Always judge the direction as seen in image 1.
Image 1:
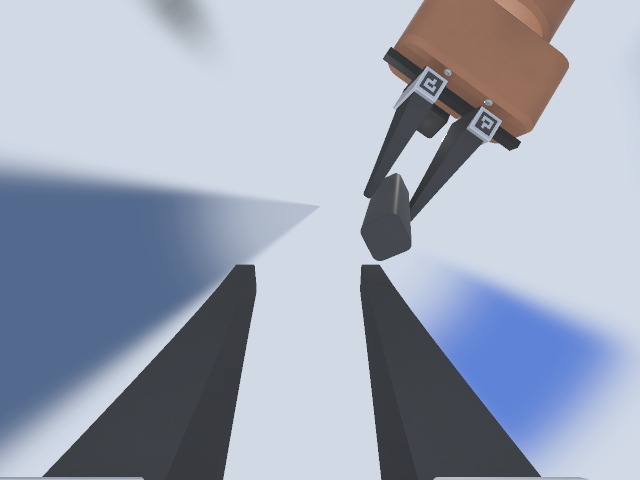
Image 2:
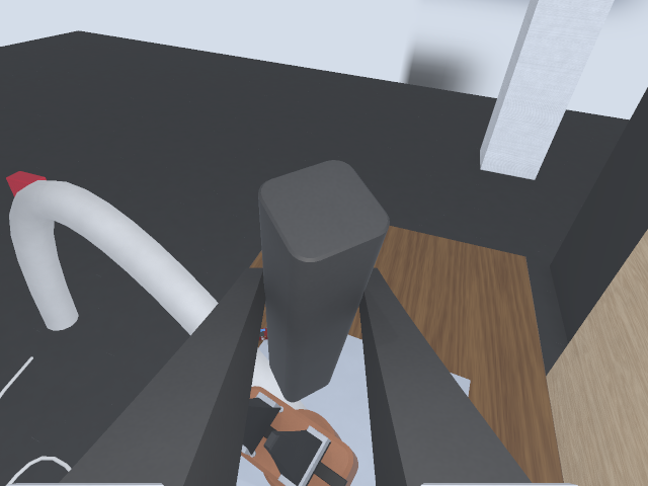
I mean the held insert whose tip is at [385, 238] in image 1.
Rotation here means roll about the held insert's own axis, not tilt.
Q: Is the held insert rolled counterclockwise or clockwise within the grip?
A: Clockwise
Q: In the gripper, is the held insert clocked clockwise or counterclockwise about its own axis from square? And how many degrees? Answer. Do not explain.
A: Clockwise, 28°
